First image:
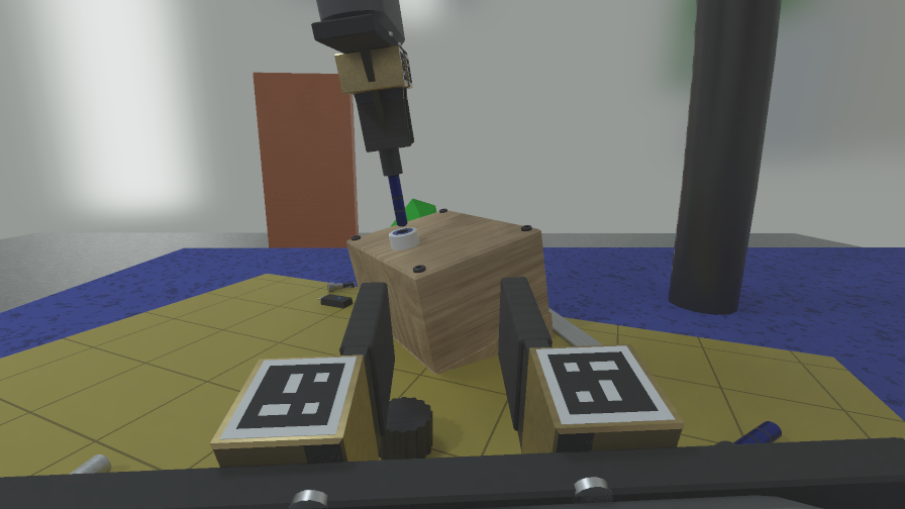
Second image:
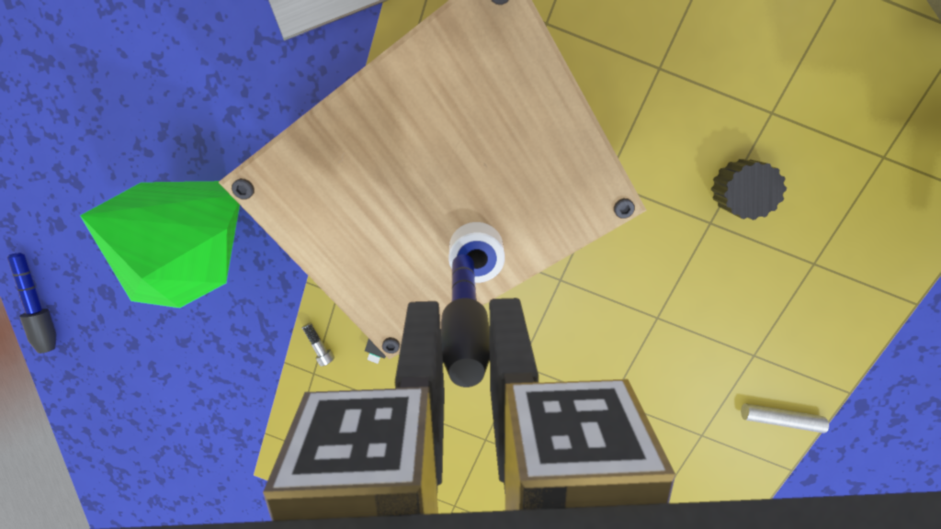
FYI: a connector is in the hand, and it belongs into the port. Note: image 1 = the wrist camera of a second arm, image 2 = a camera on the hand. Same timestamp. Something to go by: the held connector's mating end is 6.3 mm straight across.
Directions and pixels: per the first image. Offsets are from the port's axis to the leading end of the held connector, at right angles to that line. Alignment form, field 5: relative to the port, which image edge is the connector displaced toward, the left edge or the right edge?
Right edge
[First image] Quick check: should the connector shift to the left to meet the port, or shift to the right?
It should shift to the left.
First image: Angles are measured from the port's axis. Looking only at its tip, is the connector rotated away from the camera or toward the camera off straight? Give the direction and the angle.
Away from the camera, 2°
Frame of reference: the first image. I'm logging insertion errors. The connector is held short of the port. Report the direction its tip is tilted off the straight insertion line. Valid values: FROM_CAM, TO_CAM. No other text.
FROM_CAM
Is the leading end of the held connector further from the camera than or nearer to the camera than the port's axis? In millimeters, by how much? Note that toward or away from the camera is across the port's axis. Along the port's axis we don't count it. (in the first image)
4 mm further
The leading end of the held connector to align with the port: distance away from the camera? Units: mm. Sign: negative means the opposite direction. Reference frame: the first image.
-4
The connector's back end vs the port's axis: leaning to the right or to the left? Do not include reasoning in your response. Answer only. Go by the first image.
right
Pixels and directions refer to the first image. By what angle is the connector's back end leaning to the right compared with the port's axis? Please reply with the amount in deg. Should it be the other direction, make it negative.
2
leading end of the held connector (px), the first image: (402, 225)
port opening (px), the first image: (402, 231)
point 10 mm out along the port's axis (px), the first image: (399, 214)
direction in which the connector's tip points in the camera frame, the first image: [0.13, 0.93, 0.34]
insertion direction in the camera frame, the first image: [0.17, 0.93, 0.32]
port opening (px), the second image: (476, 258)
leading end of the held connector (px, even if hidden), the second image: (462, 263)
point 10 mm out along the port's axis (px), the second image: (477, 275)
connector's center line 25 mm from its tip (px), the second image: (464, 307)
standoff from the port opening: 2 mm
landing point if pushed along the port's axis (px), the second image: (462, 259)
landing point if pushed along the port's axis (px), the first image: (403, 229)
